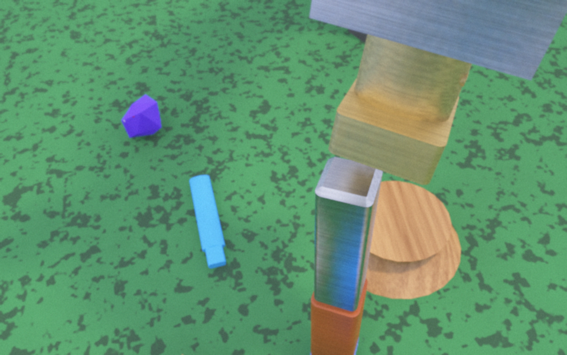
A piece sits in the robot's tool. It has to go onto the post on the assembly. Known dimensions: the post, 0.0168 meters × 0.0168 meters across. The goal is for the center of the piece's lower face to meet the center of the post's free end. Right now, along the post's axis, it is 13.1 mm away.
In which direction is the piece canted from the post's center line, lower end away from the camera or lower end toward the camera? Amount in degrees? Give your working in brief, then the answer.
If it were straight, the piece would be seen about 49° from end-on
It's seen about 55° from end-on
Its upper end leans 55 - 49 = 6° away from the camera, so its lower end points toward the camera
Answer: toward, 6°
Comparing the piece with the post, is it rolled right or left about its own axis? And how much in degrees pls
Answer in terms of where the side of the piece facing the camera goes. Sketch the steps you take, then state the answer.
Across its lower end, its midline runs from [341, 125] to [436, 157]
Matched to the post, that would run from [340, 127] to [437, 155]
So it's rolled about 3° left
Answer: left, 3°
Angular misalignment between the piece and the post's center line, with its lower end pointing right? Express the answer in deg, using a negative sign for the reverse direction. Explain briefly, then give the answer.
Lower end at [388, 141]
30 mm back along its center line: [422, 35]
If it were straight, that would be at [404, 40]
The difference has a component of 18.2 px right
At about 4.6 px/mm, that's 18.2 / 4.6 = 4.0 mm
Its upper end leans asin(4.0 / 30) = 8° that way, so its lower end points left
Answer: -8
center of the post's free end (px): [349, 176]
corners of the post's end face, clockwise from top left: [334, 156], [376, 165], [366, 197], [322, 186]
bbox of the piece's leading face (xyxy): [326, 102, 444, 187]
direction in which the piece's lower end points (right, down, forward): [-0.11, 0.73, 0.67]
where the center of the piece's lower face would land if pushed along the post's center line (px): [382, 175]
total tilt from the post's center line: 10°
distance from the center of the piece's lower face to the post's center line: 9.4 mm
